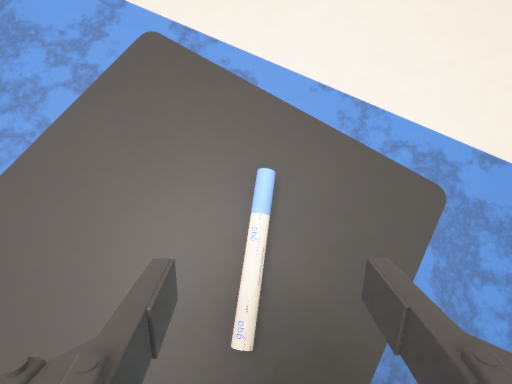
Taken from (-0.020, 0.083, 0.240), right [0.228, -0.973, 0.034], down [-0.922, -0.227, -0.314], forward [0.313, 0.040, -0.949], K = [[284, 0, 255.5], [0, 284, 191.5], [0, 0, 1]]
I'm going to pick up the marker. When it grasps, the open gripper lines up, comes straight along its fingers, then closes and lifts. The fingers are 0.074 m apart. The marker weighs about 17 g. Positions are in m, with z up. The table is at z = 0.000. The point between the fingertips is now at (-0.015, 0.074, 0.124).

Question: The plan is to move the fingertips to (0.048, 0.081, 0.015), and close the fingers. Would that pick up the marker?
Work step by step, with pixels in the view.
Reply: Open fingertips: (223, 202) and (312, 202)
Their height above the table: 0.015 m
Way in: clear.
The fingers overlap it by 0.008 m from their tips.
Width at the pads: 0.015 m
Once gripped, the pads press on it about 20° from head-on.
Weight: about 17 g
Center of mass: (255, 251)
The pads can hold that.
Answer: Yes

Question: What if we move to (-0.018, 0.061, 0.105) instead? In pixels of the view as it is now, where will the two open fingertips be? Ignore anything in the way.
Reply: (211, 293) and (374, 292)

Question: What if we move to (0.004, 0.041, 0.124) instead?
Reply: (269, 251) and (447, 251)

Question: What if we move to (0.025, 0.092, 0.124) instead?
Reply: (164, 176) and (332, 177)

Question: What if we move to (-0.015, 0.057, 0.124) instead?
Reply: (218, 289) and (405, 288)
